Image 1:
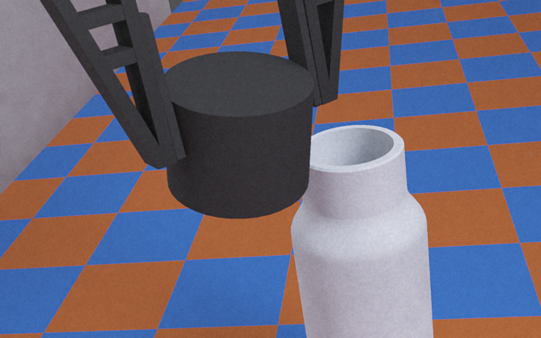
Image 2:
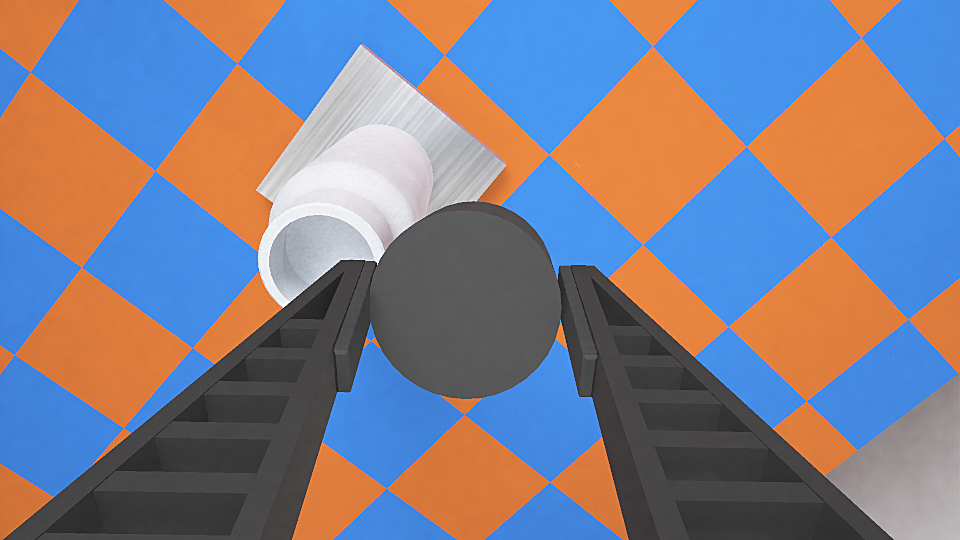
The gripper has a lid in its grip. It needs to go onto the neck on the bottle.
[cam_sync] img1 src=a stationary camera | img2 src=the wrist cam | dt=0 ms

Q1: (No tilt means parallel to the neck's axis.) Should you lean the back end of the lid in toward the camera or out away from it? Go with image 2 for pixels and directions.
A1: away
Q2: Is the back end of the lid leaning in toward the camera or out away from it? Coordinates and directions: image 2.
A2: toward
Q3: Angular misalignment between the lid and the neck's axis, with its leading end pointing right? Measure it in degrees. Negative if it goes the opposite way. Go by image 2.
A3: 7.0
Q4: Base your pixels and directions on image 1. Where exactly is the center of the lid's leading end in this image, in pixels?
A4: (238, 178)
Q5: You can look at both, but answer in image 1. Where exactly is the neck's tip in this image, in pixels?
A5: (349, 145)
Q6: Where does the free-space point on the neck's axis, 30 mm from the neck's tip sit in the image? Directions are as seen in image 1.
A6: (338, 40)
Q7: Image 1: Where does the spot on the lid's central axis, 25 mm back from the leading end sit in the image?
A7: (237, 88)
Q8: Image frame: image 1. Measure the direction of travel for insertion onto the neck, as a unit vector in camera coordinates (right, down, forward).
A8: [0.15, 0.89, 0.43]
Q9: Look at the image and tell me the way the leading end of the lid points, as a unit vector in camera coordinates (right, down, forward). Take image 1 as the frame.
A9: [-0.01, 0.85, 0.53]
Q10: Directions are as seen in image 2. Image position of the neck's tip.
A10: (322, 266)
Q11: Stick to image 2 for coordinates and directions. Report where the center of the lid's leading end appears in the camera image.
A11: (474, 280)
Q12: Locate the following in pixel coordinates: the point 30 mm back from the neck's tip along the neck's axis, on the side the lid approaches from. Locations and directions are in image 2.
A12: (286, 319)
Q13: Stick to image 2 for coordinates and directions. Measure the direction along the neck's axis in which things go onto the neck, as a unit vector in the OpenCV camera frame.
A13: [-0.01, -0.34, 0.94]
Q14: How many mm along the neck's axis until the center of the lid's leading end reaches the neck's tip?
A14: 3.5 mm
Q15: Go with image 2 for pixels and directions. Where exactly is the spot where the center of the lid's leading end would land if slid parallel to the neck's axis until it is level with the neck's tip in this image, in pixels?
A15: (474, 275)
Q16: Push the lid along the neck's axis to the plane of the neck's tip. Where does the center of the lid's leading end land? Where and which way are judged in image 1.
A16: (240, 190)
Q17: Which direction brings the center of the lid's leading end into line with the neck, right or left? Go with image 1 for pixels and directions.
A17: Right
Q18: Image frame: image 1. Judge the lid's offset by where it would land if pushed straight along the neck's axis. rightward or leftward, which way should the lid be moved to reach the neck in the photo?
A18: rightward
